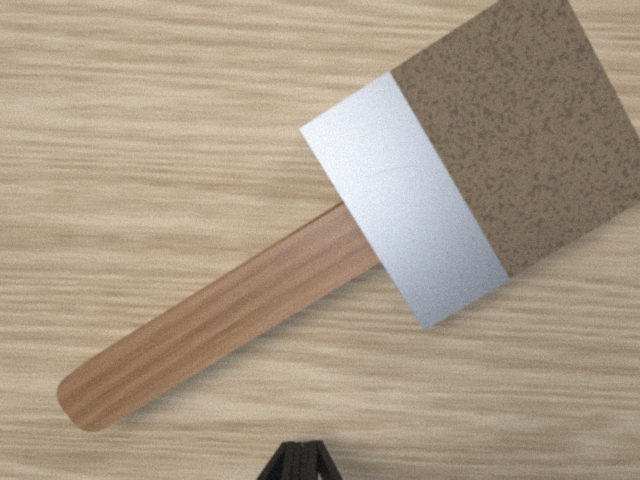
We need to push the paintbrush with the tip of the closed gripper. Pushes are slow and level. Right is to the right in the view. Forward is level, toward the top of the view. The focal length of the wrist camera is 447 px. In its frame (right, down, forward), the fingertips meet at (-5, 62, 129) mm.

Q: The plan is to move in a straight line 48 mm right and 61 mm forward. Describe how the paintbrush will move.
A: It slides, and turns counterclockwise by about 20° (seen from above).
